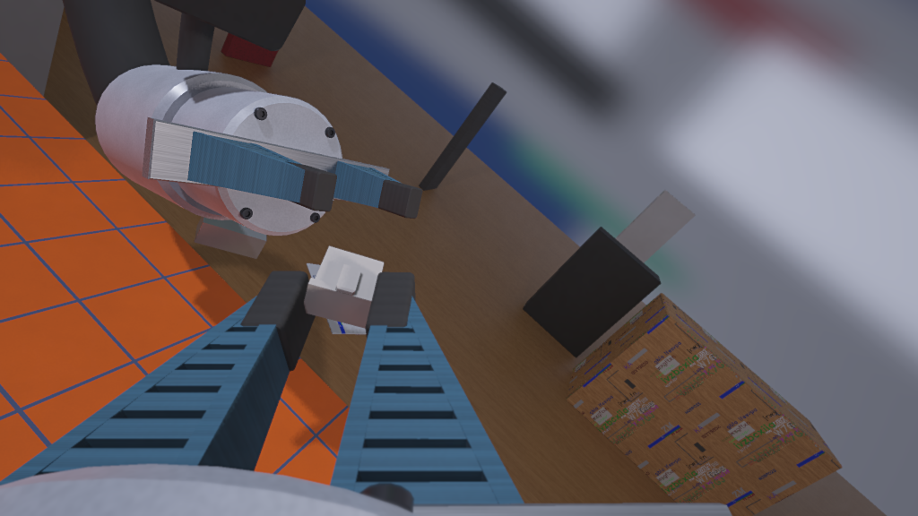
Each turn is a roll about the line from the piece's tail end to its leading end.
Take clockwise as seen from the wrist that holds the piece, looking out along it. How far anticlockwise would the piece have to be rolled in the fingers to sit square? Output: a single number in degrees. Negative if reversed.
20

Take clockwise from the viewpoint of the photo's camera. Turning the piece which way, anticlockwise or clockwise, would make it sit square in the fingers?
Anticlockwise

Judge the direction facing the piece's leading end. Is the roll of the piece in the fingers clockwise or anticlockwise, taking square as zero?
Anticlockwise

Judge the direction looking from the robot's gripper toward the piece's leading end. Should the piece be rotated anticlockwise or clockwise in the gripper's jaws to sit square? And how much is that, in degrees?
Anticlockwise, 20°
